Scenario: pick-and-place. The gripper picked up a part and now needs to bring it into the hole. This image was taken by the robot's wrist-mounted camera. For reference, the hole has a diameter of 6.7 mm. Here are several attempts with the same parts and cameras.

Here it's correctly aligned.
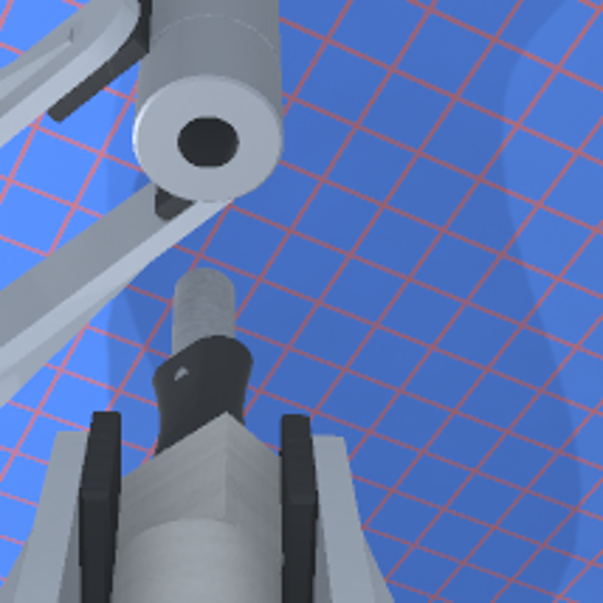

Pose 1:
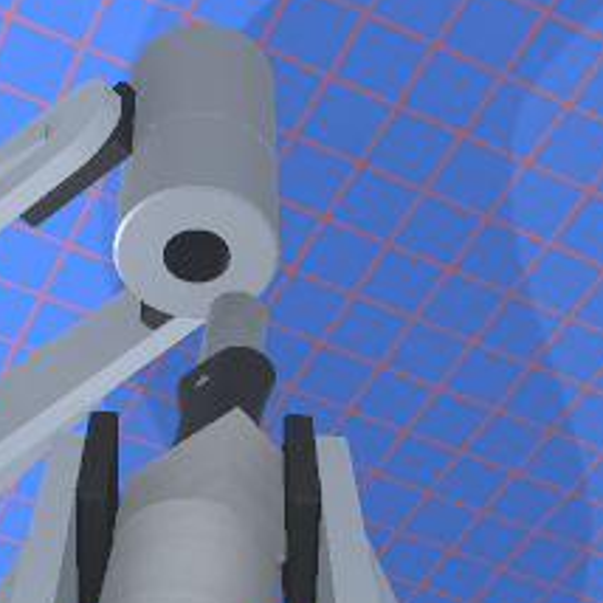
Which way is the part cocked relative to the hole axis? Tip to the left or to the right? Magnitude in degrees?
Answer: Right, 5.5 deg
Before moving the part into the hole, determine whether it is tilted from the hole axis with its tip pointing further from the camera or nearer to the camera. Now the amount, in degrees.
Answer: Further, 6.7 deg
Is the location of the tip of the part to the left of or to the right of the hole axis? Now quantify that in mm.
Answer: Right, 4.2 mm
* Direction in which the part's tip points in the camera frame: [0.09, -0.56, 0.82]

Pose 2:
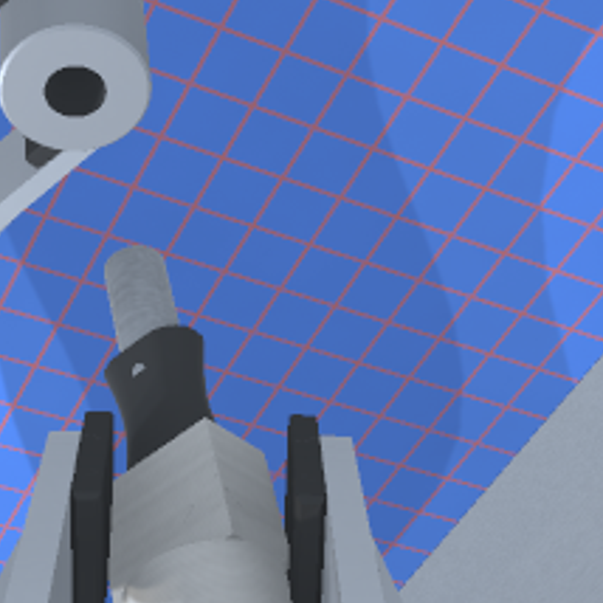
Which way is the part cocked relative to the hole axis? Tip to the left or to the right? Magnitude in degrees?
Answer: Left, 5.7 deg
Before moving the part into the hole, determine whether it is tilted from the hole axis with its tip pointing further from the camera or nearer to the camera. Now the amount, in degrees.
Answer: Nearer, 4.1 deg
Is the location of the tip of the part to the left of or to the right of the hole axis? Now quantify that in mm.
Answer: Right, 4.8 mm
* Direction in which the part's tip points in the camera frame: [-0.20, -0.74, 0.64]

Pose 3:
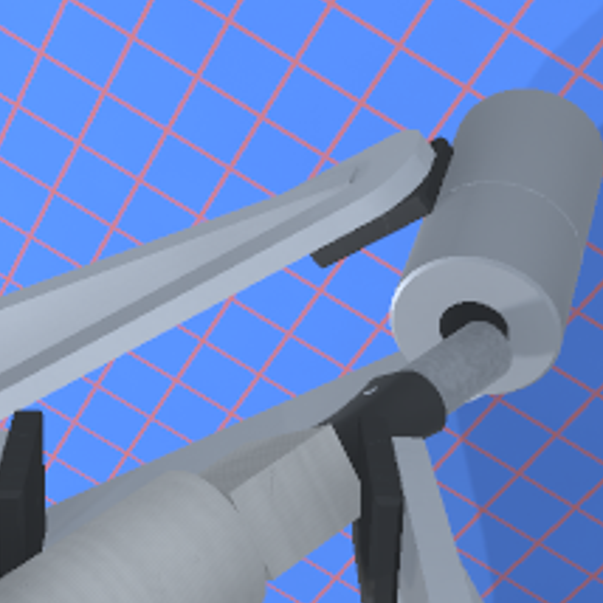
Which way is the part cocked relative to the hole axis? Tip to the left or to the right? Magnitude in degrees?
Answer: Right, 27.8 deg
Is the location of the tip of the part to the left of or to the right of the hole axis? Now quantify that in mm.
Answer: Right, 1.8 mm
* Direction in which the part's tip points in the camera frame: [0.71, -0.44, 0.56]

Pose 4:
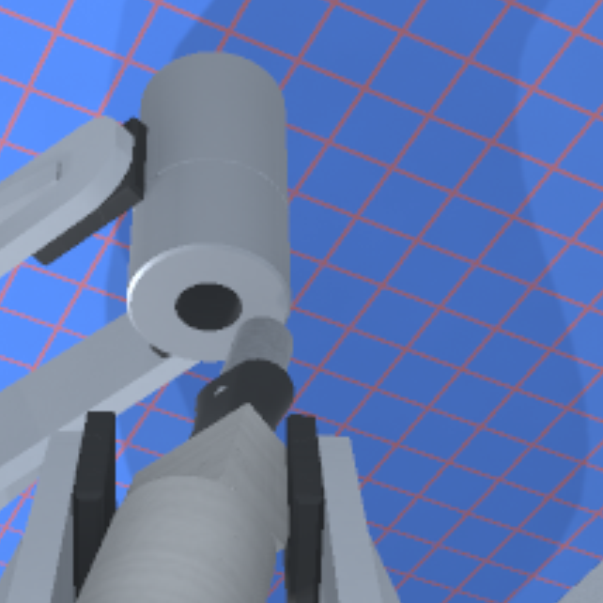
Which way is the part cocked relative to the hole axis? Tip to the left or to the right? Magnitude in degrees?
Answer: Right, 9.7 deg
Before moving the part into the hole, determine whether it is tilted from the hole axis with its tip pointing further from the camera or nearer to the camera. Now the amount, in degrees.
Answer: Further, 18.7 deg
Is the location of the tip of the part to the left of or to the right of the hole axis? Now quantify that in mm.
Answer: Right, 5.6 mm
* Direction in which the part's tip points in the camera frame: [0.17, -0.45, 0.87]
